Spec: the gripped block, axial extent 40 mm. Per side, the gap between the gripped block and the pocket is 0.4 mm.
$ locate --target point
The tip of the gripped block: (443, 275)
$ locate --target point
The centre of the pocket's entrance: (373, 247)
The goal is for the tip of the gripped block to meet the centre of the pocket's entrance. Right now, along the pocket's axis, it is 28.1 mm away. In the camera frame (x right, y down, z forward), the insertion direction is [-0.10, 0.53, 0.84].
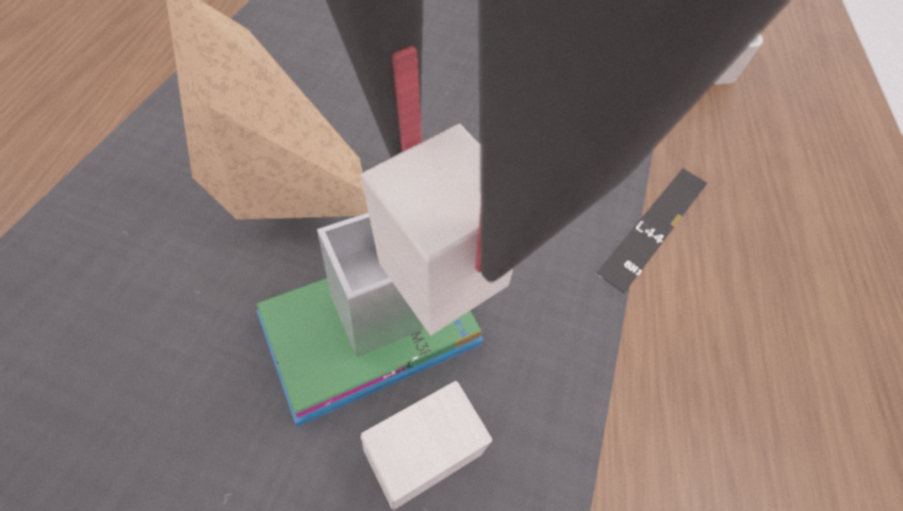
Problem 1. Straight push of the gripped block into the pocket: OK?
Not yet. Tilt the gripped block's rear end 5 degrees right and 3 degrees to the far side, pivoting on its tip. Twist it 8 degrees clockwise, as seen from its rear end. Move the gripped block 21.3 mm left and 25.9 mm to the far side. Then guide it straight in.
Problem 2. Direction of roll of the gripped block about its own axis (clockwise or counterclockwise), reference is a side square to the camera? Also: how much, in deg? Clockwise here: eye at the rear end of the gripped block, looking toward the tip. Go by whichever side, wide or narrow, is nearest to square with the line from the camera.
35 degrees counterclockwise
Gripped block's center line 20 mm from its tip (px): (444, 237)
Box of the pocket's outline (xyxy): [324, 208, 424, 291]
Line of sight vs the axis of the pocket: 33 degrees
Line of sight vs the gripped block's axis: 27 degrees
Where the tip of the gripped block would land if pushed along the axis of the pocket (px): (435, 319)
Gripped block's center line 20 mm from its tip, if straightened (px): (451, 233)
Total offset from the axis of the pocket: 33.6 mm
